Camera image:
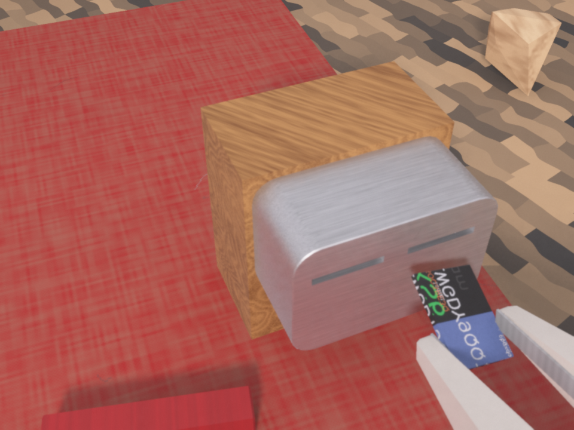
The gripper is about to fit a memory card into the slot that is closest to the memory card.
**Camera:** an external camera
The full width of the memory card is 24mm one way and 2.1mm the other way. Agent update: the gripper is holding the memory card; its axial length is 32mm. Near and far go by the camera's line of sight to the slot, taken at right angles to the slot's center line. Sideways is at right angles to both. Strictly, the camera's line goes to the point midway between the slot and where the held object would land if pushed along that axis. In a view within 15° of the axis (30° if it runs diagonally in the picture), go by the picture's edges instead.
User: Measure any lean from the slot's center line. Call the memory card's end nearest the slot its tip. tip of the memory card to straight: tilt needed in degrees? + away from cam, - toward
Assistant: +16°
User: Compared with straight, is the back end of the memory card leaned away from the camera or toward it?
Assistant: Away from the camera
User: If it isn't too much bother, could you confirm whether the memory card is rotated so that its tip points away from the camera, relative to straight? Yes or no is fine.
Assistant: No
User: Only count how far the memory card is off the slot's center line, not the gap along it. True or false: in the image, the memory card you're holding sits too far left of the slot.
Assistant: True
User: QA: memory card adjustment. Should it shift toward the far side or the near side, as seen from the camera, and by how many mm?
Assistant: Near side, 2 mm
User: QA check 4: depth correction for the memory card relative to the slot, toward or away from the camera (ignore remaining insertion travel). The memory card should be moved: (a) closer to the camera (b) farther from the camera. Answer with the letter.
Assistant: a
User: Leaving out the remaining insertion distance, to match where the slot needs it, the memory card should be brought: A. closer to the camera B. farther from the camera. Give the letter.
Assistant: A
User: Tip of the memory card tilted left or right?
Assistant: Right
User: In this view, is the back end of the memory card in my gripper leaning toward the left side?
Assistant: Yes
